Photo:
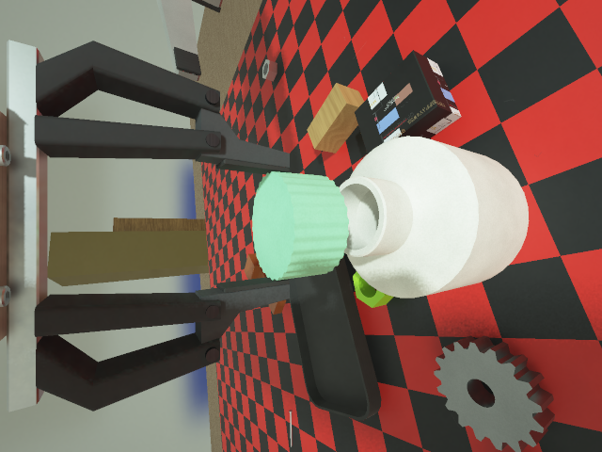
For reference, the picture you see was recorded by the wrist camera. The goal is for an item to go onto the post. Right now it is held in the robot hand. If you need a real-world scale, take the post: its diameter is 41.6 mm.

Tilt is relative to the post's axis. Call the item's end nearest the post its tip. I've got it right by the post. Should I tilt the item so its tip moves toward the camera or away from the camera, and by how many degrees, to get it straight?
Tip away from the camera, 3°
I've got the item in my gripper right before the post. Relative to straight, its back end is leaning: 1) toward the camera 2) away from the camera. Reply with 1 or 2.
2
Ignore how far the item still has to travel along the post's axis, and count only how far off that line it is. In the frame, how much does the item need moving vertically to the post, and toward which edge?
4.2 mm, toward the top edge
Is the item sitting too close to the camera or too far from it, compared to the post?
Too far
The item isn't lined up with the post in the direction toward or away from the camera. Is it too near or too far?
Too far
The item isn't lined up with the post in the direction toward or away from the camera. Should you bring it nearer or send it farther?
Nearer
